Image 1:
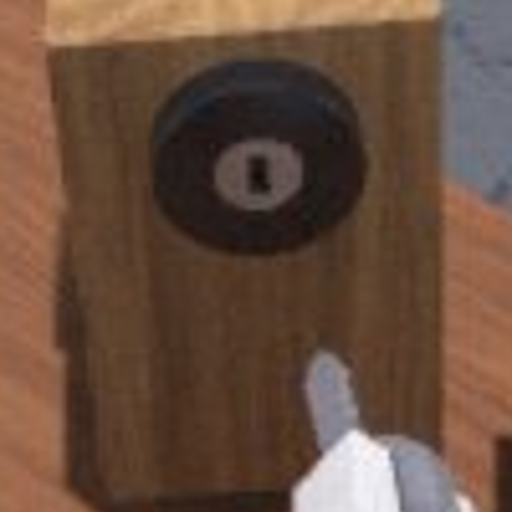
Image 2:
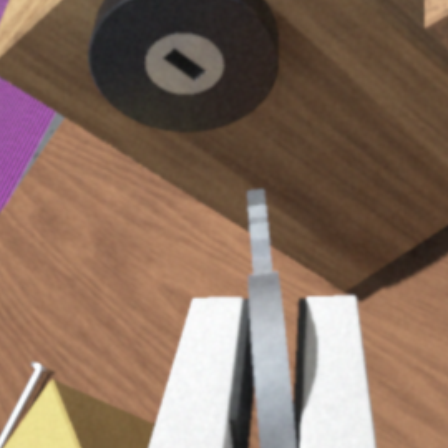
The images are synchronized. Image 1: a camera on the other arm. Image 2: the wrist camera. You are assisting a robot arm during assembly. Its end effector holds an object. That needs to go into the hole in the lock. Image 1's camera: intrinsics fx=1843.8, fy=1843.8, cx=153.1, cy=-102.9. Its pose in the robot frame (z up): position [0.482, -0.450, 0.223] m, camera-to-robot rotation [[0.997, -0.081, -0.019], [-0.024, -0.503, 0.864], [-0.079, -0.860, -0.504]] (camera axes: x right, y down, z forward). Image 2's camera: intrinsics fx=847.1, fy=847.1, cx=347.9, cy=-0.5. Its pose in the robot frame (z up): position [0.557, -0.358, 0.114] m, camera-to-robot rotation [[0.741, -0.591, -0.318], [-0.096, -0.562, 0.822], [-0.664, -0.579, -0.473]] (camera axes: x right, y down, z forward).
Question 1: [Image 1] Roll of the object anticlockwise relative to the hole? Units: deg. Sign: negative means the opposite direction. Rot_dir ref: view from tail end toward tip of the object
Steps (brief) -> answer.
Across its tip, its midline runs from (319, 362) to (328, 353)
Matched to the hole, that would run from (324, 363) to (323, 352)
So it's rolled about 42° clockwise
Answer: -42

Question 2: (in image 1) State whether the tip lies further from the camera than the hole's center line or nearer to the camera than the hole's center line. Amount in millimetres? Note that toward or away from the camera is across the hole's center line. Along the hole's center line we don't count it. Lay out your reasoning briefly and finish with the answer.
Image 1: tip at (323, 357), hole at (258, 174)
Image 2: tip at (255, 194), hole at (184, 64)
Let g be the gap along the axis, d the offset away from image 1's camera, and s the offset to the right in image 1
s ≈ 5.4 mm
In image 1 it looks 24.0 mm out along the axis: 0.63 g + 0.78 d - 0.01 s = 24.0
In image 2 it looks 11.4 mm across the axis (right is positive): 0.83 d + 0.56 s = 11.4
Solving: g = 25.7 mm, d = 10.1 mm
Answer: 10.1 mm further

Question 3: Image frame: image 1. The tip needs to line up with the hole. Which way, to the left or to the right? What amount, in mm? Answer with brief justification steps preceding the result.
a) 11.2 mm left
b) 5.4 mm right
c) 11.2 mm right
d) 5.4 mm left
Tip at (323, 357), hole at (258, 174)
Gap along the axis ≈ 25.7 mm
Pushed straight in, it lands at (304, 226)
Its miss has a component of 38.9 px to the right
Scale that way ≈ 7.19 px/mm
Offset = 38.9 / 7.19 = 5.4 mm
Answer: d

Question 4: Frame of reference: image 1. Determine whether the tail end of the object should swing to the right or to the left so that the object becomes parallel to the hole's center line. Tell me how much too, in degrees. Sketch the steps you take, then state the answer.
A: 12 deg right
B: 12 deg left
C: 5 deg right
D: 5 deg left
Tip at (323, 357)
10 mm back along its center line: (338, 415)
If it were straight, that would be at (332, 415)
The difference has a component of 6.5 px to the right
At about 8.09 px/mm, that's 6.5 / 8.09 = 0.8 mm
Its tail end leans asin(0.8 / 10) = 5° that way, so its tip points to the left
Answer: D
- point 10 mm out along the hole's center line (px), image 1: (264, 222)
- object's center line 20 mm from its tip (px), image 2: (266, 314)
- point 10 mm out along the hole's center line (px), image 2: (180, 106)
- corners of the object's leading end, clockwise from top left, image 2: (247, 190), (264, 188), (264, 198), (247, 200)
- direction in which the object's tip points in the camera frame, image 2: [-0.15, -0.51, 0.85]
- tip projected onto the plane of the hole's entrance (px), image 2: (255, 76)

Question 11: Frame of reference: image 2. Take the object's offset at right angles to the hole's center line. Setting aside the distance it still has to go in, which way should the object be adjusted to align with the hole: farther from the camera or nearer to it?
Nearer

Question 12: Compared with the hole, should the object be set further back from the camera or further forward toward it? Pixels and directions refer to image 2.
Further forward
